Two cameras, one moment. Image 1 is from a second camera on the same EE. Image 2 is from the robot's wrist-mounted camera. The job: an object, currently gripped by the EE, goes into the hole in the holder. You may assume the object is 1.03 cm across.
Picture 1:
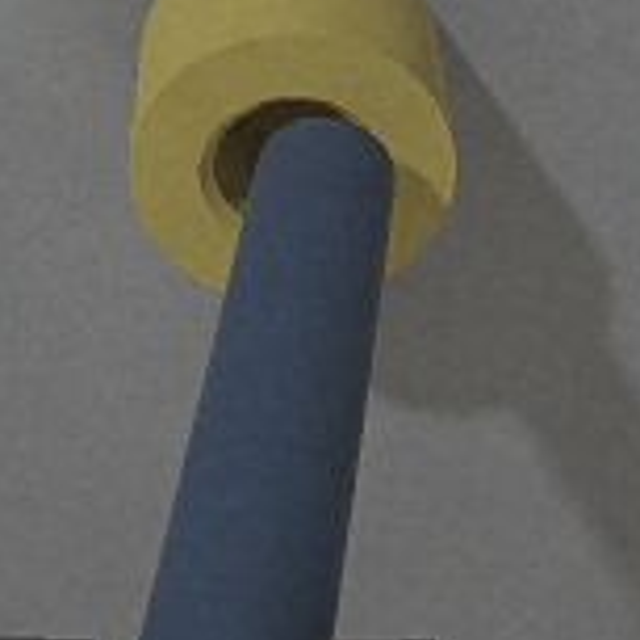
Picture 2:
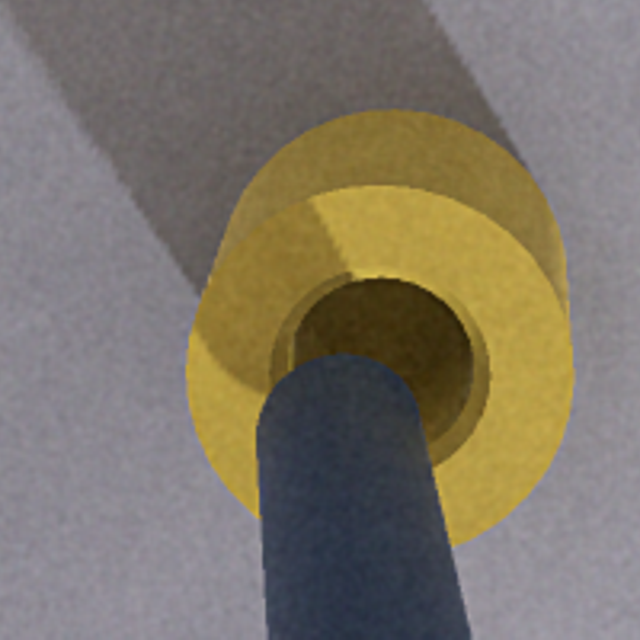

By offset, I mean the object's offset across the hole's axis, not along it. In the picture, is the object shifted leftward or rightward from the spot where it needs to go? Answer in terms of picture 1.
It's shifted rightward.
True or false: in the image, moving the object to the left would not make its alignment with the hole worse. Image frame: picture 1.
True
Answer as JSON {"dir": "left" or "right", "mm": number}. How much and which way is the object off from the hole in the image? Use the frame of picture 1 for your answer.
{"dir": "right", "mm": 2}
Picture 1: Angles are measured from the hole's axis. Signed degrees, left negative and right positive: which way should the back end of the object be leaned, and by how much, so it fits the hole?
+8°
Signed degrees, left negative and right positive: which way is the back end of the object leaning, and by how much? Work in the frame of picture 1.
-8°
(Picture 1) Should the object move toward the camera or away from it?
away
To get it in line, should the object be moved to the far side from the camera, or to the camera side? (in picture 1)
To the far side from the camera, 2 mm.
